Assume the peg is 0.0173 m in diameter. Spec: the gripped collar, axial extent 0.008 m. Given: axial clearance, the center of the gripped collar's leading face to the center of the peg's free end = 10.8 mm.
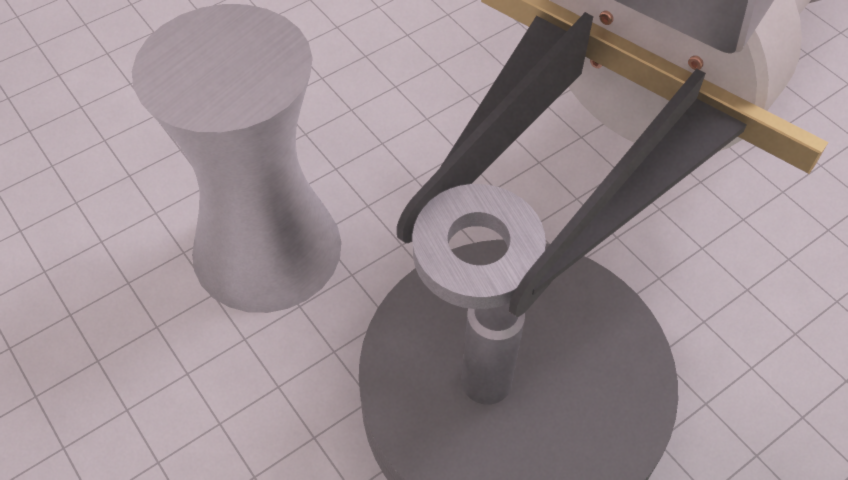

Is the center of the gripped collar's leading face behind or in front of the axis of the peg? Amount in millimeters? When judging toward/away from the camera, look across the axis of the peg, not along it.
13.1 mm behind

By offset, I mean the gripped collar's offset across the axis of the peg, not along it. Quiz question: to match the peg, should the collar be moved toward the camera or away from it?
Toward it

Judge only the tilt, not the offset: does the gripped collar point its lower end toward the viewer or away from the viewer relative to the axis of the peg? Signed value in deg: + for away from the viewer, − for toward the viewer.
3

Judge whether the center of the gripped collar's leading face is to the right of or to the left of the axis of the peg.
Left
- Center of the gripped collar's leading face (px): [477, 252]
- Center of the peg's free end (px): [496, 311]
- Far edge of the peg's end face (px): [498, 292]
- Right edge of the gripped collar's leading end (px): [542, 260]
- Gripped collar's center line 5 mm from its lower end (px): [478, 243]
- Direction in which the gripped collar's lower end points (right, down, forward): [0.00, 0.53, 0.85]
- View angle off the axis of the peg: 30 deg
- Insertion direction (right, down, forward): [-0.01, 0.56, 0.83]
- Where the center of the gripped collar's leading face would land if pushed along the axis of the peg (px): [475, 271]
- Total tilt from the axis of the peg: 3 deg
